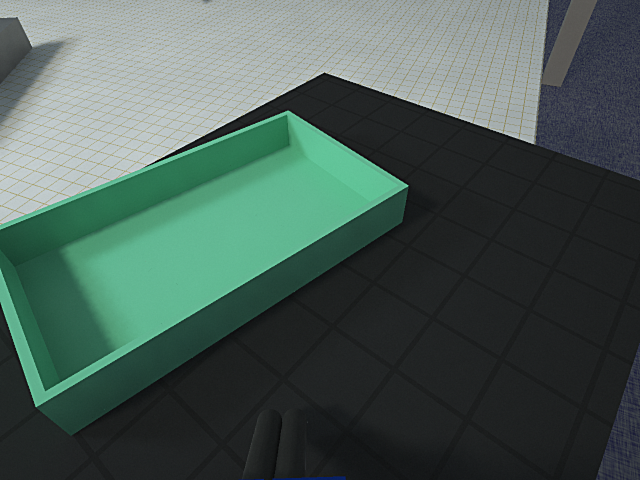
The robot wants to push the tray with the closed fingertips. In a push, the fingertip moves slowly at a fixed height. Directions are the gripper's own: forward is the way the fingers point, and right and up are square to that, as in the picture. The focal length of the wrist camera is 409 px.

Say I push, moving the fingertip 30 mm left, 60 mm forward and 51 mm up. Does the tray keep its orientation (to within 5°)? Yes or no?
Yes
